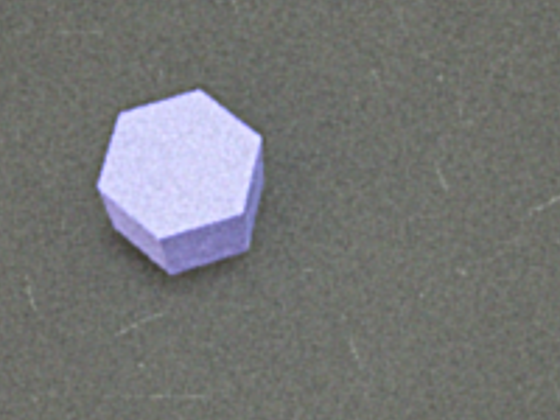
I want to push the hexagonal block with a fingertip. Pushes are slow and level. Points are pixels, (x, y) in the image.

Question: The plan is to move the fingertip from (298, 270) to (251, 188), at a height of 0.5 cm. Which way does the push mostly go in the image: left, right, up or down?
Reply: up

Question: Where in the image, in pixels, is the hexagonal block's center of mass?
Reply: (184, 183)

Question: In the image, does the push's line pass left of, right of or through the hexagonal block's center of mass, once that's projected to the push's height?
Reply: Right of it

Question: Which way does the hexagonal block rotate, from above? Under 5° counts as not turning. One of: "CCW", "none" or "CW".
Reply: CCW
